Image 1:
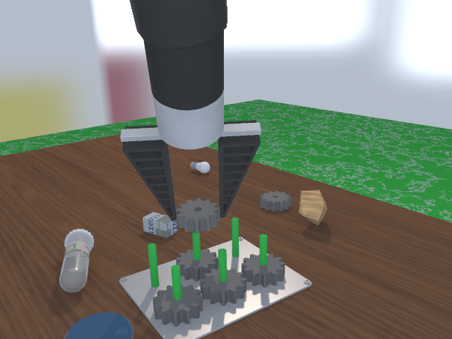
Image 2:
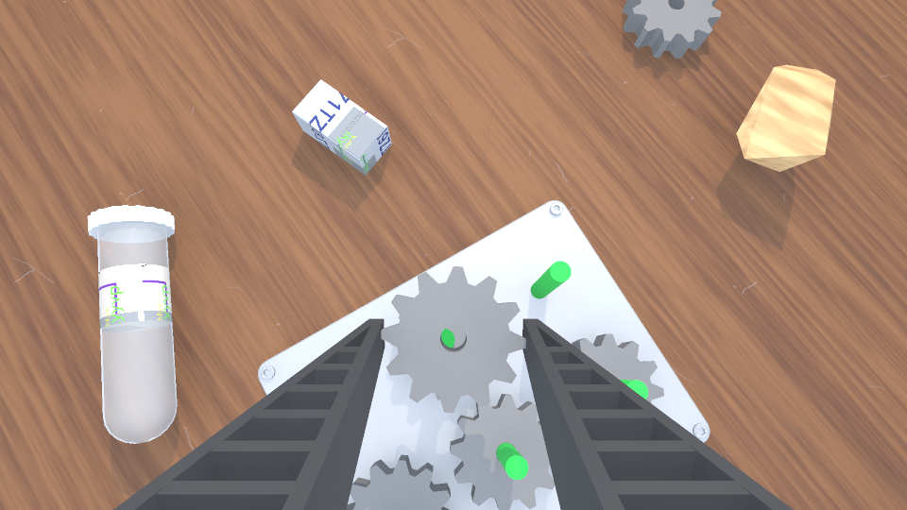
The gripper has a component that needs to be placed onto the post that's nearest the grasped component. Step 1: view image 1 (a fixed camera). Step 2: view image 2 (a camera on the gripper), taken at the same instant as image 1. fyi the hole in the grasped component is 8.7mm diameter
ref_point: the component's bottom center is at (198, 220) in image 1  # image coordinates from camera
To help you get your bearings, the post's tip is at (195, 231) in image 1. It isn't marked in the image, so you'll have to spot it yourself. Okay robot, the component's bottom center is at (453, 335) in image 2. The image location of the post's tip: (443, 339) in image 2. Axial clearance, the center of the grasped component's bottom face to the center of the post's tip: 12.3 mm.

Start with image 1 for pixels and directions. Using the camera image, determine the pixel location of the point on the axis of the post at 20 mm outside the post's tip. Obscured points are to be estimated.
(195, 214)
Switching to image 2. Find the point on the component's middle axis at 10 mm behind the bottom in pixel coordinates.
(453, 337)
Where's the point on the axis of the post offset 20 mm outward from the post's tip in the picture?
(443, 336)
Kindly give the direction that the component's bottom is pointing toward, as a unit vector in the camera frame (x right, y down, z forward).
[0.00, 0.09, 1.00]
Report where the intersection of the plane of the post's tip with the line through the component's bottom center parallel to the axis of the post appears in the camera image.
(453, 337)
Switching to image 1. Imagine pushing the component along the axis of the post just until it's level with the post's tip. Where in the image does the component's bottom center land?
(198, 231)
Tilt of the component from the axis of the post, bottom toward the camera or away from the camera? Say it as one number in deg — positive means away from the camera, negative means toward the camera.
8
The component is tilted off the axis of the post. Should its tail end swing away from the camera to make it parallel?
yes
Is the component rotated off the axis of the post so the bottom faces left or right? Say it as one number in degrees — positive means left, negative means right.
-1
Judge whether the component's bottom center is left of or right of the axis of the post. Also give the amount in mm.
right, 3.5 mm
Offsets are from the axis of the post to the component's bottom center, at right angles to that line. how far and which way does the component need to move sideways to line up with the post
3.5 mm left
